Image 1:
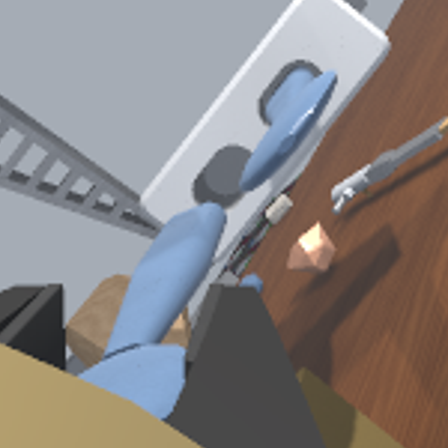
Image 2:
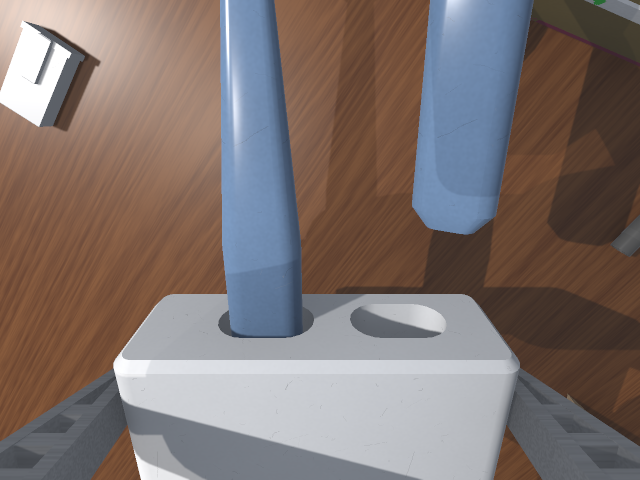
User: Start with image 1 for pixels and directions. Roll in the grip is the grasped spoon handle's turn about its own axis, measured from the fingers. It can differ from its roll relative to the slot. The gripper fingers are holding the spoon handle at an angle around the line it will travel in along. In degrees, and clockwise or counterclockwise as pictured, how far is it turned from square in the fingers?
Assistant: 22 degrees, counterclockwise

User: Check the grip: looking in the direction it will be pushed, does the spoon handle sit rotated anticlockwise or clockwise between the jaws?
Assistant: It sits rotated anticlockwise between the jaws.

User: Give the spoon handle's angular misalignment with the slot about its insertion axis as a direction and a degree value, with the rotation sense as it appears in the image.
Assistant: clockwise 29 deg

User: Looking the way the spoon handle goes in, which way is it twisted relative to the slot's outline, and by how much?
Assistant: Clockwise, 29°

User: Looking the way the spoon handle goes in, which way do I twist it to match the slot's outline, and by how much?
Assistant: Counterclockwise, 29°

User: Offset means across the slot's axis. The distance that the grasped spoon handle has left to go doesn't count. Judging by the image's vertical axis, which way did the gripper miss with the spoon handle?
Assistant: Down

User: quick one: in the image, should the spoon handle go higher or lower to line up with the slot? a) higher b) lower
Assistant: a

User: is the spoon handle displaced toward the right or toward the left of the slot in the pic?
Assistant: toward the left

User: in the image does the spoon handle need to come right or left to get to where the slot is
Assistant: right
